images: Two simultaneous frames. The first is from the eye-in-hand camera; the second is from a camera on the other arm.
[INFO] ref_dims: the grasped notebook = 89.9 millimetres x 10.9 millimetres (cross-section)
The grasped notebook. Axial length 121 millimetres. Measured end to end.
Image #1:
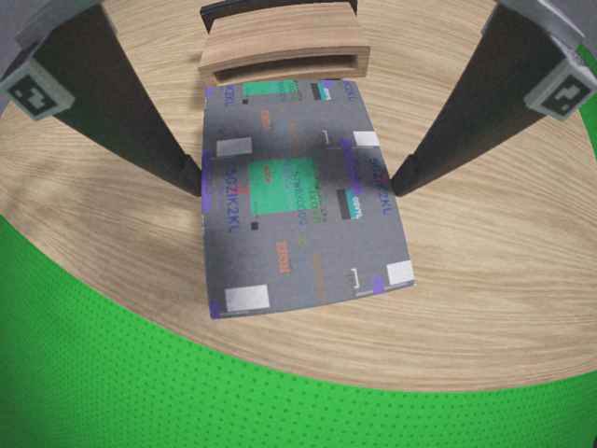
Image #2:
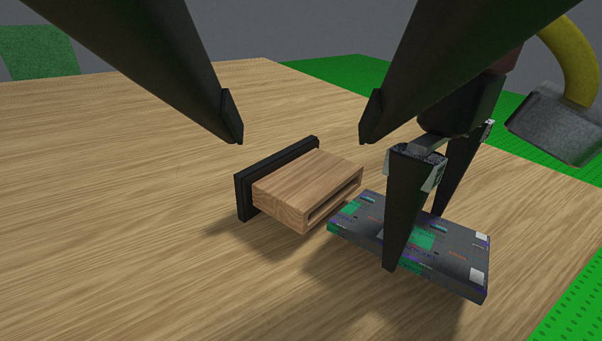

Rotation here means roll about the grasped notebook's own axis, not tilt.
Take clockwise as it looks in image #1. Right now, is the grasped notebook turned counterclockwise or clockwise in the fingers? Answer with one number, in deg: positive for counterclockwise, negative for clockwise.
-6
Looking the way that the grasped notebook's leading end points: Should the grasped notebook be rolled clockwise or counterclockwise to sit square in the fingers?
Counterclockwise
